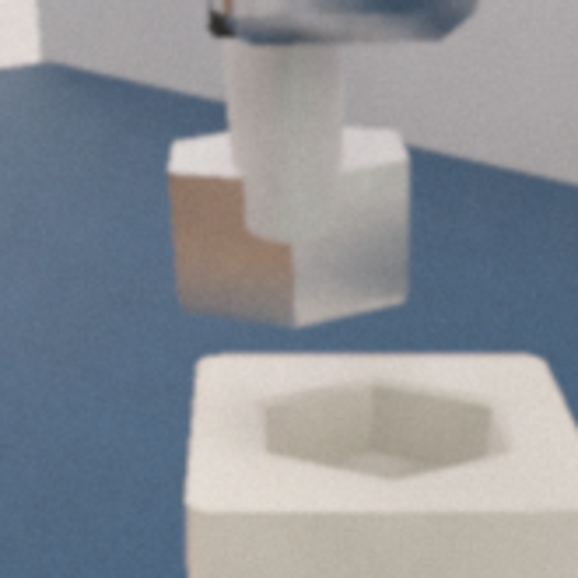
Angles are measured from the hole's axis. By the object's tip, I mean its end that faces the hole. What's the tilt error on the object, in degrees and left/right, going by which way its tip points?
2.6° right

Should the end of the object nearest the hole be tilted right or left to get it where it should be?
left

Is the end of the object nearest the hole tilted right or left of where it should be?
right

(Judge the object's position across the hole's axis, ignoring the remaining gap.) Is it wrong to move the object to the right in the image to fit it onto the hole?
No

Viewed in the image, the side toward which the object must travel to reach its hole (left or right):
Right
